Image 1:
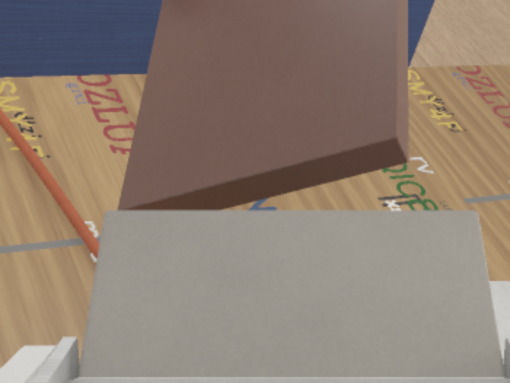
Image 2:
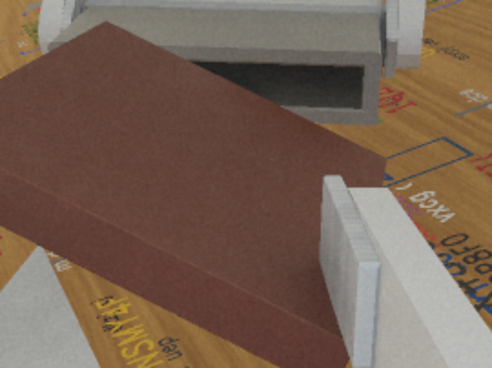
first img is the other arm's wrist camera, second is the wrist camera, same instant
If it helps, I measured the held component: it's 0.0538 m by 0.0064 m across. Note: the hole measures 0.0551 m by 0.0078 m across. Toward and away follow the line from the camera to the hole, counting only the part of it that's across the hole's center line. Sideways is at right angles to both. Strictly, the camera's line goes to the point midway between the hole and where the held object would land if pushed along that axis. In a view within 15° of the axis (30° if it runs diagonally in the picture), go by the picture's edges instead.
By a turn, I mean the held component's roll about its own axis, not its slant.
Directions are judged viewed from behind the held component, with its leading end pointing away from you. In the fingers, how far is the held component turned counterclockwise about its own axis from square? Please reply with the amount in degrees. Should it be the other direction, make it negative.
-24
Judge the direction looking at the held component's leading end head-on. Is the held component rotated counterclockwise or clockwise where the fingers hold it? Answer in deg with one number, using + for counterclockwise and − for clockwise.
+24
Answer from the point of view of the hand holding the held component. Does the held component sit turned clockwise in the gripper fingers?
Yes
